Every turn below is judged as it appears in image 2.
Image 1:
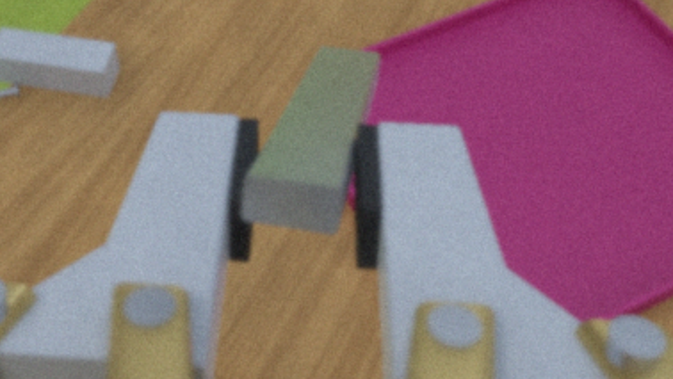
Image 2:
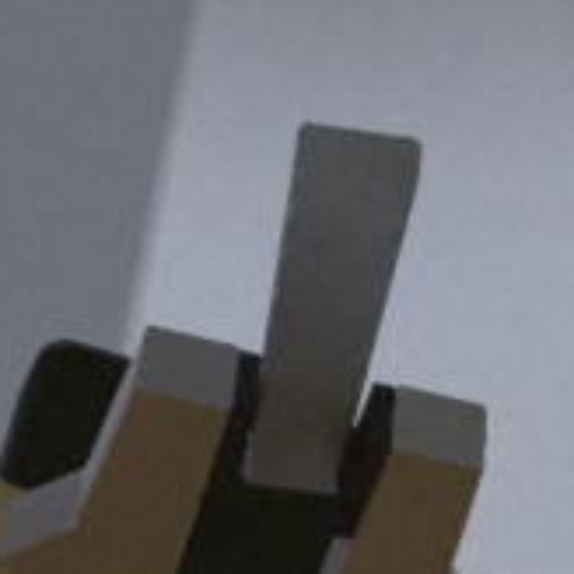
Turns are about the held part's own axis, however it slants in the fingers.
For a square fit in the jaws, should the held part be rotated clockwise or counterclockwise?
Clockwise
